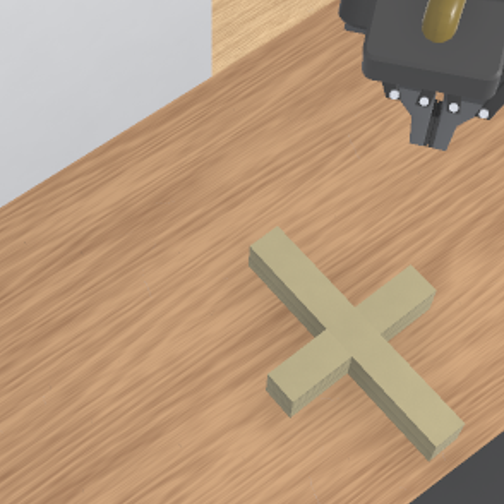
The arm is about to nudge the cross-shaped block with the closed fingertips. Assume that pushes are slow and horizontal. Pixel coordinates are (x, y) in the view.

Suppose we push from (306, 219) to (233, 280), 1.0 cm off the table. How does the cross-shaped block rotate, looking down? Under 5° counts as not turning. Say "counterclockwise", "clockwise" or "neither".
counterclockwise
